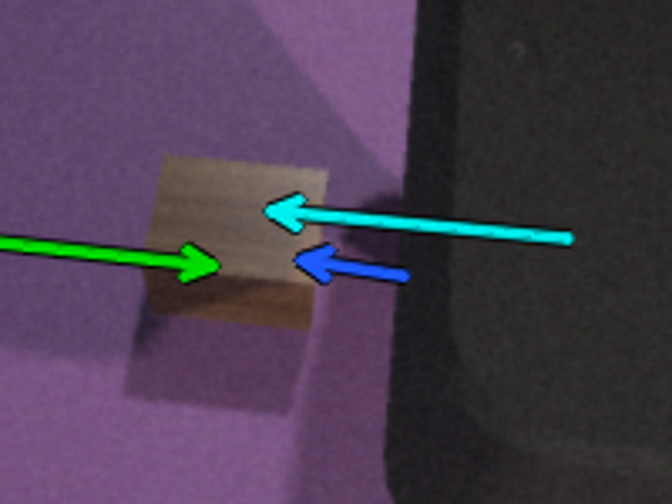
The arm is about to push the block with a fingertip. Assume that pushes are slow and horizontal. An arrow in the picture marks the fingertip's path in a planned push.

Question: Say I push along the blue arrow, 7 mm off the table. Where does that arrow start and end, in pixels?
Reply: From [404, 276] to [301, 260]

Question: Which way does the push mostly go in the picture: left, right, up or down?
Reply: left

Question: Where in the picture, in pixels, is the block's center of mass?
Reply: [238, 243]

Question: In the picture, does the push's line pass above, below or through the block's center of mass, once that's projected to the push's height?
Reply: Through it

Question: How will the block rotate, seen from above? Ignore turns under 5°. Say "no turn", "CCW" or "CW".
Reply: no turn
